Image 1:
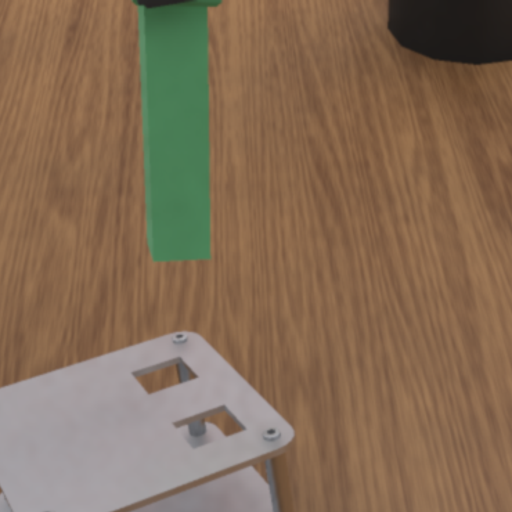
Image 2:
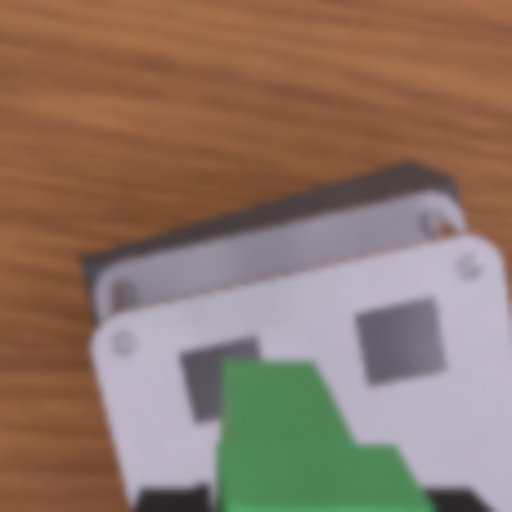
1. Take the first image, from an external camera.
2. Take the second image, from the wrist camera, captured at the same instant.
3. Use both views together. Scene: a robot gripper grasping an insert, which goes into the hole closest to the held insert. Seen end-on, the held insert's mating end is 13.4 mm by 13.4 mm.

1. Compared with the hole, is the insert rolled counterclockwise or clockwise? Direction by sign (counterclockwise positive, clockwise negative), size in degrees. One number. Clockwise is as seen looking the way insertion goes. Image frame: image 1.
-13
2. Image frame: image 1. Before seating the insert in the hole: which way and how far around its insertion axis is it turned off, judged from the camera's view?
clockwise 13°
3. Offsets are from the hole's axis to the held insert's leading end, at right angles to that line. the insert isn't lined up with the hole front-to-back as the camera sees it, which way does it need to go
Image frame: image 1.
back, away from the camera
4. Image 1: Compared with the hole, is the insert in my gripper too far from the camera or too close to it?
It's too close to the camera.
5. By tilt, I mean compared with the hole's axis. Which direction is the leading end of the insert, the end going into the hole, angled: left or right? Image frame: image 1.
left
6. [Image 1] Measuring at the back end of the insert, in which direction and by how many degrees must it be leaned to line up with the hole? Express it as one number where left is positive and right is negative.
+9°
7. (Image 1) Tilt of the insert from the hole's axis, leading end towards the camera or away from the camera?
towards
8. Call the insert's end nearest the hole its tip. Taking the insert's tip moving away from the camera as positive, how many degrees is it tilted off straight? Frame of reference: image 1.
-2°
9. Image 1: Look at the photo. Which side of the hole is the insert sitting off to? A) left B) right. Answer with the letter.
B
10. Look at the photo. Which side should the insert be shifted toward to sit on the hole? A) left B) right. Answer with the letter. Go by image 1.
A
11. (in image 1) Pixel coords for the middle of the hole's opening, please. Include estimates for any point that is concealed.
(164, 374)
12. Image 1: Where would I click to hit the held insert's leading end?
(178, 250)
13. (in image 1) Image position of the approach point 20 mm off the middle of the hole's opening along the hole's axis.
(149, 305)
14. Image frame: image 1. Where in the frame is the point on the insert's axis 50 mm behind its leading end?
(172, 33)
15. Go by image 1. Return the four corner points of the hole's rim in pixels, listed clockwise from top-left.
(130, 372), (179, 356), (198, 377), (148, 394)
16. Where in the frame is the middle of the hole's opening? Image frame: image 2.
(225, 381)
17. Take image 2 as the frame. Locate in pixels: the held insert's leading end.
(267, 406)
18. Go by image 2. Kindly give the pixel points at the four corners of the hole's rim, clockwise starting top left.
(177, 352), (257, 335), (272, 409), (194, 426)
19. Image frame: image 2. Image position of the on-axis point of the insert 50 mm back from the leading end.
(296, 507)
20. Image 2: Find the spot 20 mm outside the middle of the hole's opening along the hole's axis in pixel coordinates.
(234, 427)
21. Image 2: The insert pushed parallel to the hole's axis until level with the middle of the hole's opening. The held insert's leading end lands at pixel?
(247, 329)
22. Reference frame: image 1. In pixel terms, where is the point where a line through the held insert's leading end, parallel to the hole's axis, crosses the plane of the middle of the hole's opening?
(201, 373)
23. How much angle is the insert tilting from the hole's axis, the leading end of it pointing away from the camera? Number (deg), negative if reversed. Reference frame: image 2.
9
